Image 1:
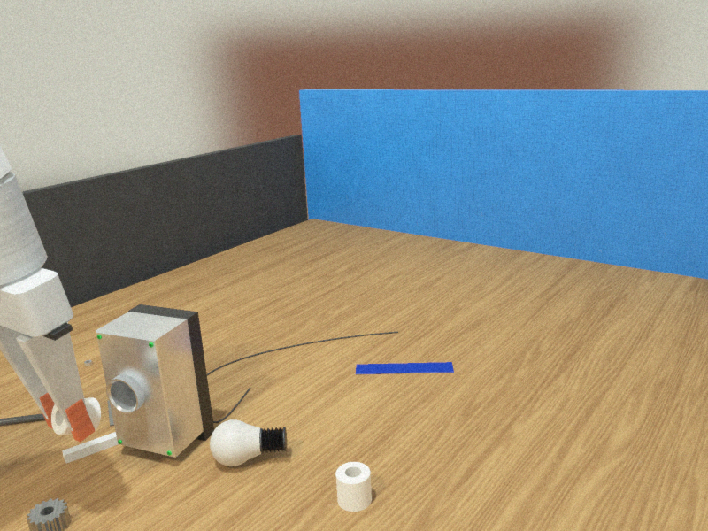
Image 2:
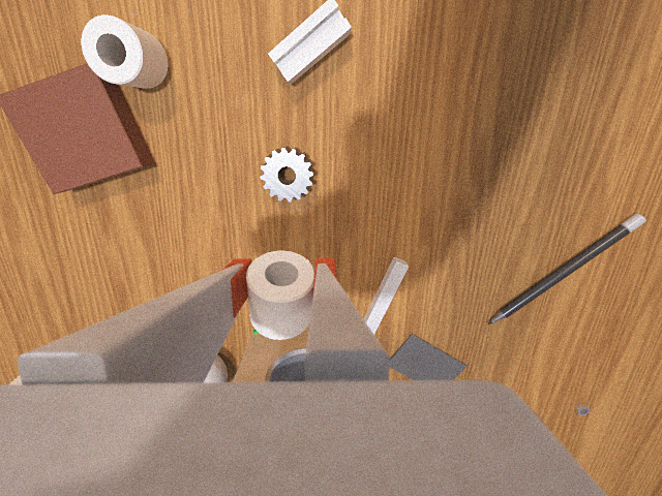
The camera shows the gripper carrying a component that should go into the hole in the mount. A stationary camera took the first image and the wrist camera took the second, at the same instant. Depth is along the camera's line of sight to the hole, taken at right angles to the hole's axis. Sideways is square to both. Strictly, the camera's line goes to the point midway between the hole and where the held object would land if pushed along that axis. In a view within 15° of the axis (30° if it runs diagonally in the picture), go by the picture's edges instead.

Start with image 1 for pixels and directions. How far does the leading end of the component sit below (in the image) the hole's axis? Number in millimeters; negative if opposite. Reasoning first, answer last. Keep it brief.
Leading end at (91, 414), hole at (121, 396)
Gap along the axis ≈ 38.9 mm
Pushed straight in, it lands at (119, 394)
Its miss has a component of 2.6 px up in the image
Scale that way ≈ 0.99 px/mm
Offset = 2.6 / 0.99 = 2.6 mm
Answer: -2.6
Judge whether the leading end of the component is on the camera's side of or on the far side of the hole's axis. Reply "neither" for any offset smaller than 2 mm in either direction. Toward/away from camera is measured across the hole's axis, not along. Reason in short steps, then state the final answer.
Image 1: leading end at (91, 414), hole at (121, 396)
Image 2: leading end at (281, 313), hole at (296, 369)
Let g be the gap along the axis, d the offset away from image 1's camera, and s the offset downward in image 1
s ≈ -2.7 mm
In image 1 it looks 31.0 mm out along the axis: 0.79 g + 0.62 d = 31.0
In image 2 it looks 1.6 mm across the axis (right is positive): 0.94 d - 0.33 s = 1.6
Solving: g = 38.6 mm, d = 0.8 mm
Answer: neither
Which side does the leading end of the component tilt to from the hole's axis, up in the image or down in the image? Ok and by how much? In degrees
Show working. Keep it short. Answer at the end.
Leading end at (91, 414)
30 mm back along its center line: (61, 417)
If it were straight, that would be at (67, 432)
The difference has a component of 16.3 px up in the image
At about 1.09 px/mm, that's 16.3 / 1.09 = 15.0 mm
Its rear end leans asin(15.0 / 30) = 30° that way, so its leading end points down in the image
Answer: down, 30 degrees
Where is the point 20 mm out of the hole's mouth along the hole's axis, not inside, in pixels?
(107, 406)
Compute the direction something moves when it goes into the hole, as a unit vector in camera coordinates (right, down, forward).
[0.37, -0.32, 0.87]
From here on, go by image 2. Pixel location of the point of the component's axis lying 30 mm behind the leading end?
(281, 275)
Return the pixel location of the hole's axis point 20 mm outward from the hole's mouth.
(286, 340)
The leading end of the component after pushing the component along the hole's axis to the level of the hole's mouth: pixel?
(299, 370)
